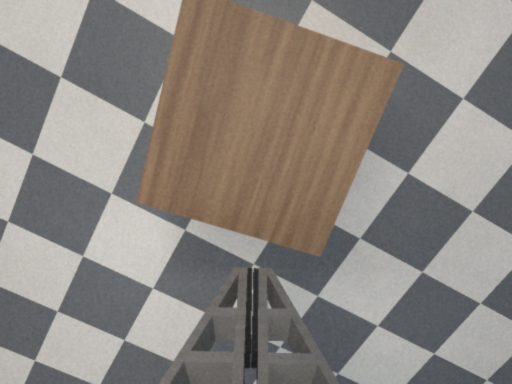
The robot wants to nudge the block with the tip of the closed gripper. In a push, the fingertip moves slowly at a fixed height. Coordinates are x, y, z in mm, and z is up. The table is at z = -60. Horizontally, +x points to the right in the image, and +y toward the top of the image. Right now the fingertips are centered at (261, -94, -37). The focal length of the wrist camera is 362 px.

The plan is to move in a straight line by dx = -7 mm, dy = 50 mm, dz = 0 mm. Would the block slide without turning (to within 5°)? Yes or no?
No
